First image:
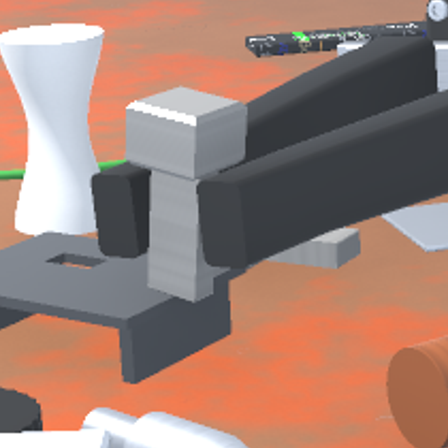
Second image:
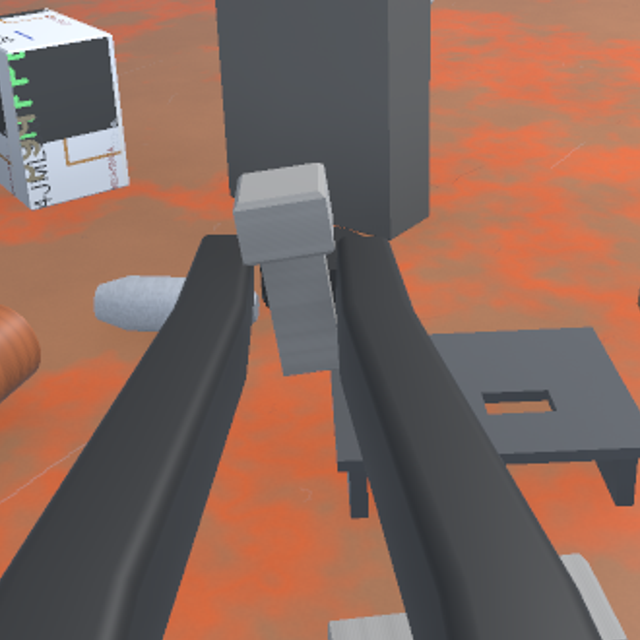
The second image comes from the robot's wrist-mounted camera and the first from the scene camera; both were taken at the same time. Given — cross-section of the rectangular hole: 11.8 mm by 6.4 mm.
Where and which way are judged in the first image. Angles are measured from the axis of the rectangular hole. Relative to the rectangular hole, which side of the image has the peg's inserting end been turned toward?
Left
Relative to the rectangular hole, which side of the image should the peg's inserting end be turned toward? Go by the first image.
Right
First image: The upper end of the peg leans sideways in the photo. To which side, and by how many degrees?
Right, 5°
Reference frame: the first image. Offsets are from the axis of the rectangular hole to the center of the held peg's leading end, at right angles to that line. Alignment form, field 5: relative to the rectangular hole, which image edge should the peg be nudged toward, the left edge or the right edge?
Left edge
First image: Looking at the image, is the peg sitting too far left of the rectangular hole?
No
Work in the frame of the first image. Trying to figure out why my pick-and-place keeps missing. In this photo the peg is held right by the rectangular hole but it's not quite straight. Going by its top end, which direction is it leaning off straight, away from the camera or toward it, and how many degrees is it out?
Toward the camera, 5°
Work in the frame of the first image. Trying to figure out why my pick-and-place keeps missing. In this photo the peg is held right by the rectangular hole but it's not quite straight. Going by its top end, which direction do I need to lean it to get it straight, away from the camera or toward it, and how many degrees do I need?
Away from the camera, 5°
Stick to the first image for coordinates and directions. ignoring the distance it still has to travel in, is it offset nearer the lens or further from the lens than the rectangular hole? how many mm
nearer the lens, 31.4 mm
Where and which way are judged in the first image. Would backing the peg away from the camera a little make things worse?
No
